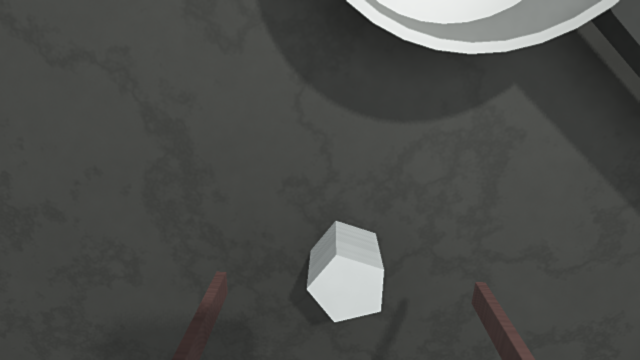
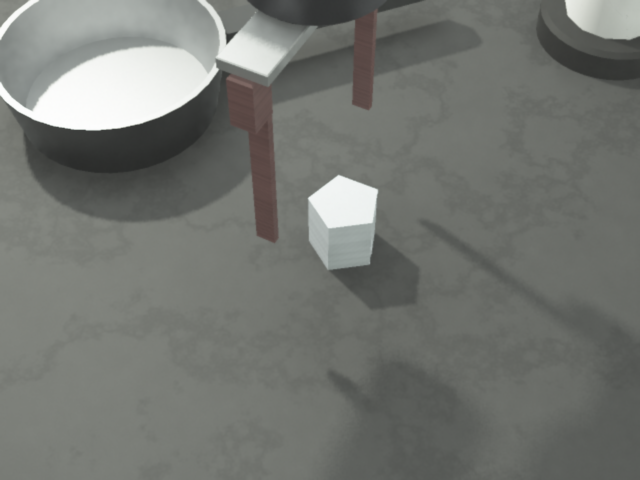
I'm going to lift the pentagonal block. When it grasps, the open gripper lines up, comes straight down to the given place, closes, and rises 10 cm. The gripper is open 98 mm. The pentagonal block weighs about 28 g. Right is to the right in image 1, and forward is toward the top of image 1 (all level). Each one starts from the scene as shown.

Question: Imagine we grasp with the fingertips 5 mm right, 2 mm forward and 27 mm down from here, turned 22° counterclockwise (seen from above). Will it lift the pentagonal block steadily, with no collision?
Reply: No

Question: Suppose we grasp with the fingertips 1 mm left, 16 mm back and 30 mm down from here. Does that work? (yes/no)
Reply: yes

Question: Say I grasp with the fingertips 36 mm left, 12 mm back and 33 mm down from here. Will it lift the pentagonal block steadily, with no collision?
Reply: No

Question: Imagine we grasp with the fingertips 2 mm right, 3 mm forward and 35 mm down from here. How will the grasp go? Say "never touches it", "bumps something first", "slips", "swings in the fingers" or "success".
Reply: slips

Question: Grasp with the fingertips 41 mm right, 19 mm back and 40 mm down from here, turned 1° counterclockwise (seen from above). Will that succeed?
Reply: No

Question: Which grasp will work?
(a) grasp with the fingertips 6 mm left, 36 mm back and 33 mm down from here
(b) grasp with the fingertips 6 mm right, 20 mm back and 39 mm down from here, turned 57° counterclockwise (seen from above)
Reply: (b)

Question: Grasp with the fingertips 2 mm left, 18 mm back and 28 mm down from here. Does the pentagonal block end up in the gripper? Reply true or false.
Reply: true

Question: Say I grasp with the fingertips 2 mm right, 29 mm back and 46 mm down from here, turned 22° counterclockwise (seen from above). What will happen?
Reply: It's held firmly, and lifts cleanly.

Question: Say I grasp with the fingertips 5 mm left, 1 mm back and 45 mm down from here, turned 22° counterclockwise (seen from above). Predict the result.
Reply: It slips out as the fingers close.

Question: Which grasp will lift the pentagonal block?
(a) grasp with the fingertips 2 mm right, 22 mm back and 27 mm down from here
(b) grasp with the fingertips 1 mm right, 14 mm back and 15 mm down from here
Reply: (a)

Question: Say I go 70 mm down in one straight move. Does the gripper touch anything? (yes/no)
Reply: yes
